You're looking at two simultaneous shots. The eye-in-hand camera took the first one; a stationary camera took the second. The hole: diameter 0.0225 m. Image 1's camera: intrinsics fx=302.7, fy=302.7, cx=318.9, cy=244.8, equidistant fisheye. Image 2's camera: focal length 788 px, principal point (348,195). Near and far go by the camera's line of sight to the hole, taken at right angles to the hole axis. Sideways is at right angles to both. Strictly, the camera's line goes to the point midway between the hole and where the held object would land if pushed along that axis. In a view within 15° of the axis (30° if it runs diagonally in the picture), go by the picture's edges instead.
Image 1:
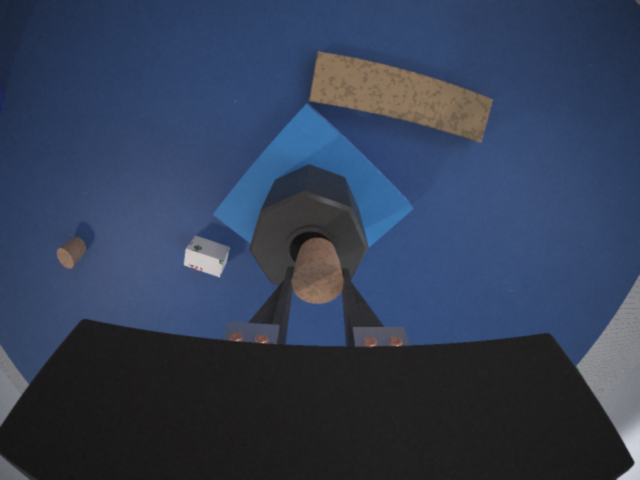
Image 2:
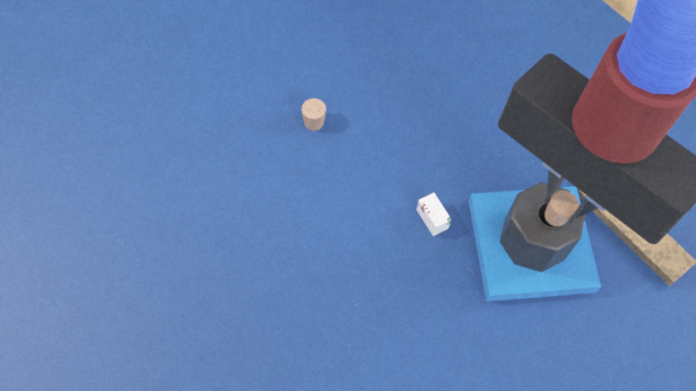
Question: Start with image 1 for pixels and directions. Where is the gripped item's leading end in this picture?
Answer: (317,253)

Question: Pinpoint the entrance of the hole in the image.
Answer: (311,250)

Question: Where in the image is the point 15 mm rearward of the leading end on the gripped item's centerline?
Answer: (317,270)

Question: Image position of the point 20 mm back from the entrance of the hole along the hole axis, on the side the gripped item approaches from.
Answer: (309,273)

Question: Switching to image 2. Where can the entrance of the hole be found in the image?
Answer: (551,214)

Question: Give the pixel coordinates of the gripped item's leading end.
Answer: (555,216)

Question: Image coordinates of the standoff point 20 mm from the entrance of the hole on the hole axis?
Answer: (558,204)

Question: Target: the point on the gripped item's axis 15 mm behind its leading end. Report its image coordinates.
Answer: (561,208)

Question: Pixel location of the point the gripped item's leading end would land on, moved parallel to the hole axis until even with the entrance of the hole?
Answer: (555,217)

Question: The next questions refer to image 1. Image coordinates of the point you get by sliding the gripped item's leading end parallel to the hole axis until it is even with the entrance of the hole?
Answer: (317,251)

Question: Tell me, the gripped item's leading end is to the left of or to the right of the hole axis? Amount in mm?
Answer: 3.4 mm right

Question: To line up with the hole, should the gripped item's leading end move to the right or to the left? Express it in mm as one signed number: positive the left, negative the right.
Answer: 3.4

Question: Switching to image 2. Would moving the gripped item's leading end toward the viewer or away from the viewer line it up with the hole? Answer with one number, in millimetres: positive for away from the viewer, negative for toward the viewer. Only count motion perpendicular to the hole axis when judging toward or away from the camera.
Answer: 0.7
